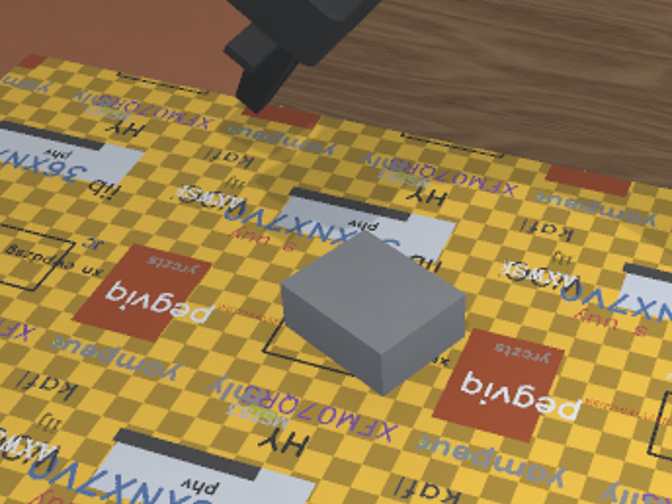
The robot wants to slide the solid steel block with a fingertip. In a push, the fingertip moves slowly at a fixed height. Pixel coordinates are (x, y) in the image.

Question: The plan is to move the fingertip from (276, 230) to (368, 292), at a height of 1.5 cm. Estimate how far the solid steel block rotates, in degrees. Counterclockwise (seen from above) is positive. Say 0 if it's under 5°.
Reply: -9

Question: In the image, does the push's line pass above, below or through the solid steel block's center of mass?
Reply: Above it

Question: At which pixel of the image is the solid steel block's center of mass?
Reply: (373, 310)

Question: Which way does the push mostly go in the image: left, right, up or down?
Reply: right
